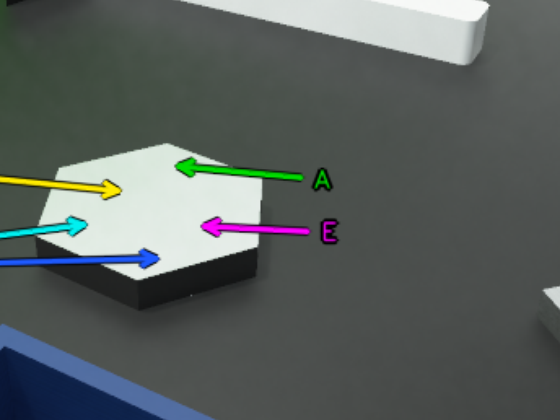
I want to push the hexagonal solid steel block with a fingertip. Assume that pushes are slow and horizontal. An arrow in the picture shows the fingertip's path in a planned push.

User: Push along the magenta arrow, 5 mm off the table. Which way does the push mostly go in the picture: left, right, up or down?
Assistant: left

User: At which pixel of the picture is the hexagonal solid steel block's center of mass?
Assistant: (154, 220)

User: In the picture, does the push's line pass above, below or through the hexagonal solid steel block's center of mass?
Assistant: Through it

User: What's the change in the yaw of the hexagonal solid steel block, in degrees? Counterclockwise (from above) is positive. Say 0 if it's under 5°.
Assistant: 0
